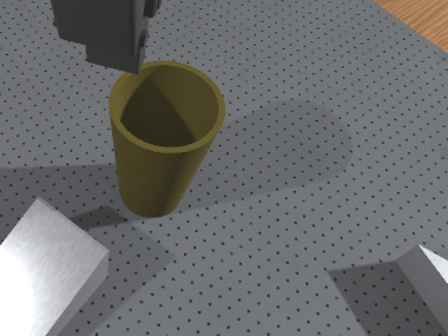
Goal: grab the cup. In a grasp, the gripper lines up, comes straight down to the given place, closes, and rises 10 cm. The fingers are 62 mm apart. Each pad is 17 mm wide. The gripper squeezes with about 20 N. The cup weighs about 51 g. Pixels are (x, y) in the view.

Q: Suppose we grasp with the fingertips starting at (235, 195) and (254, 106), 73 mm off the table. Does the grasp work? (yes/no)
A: no
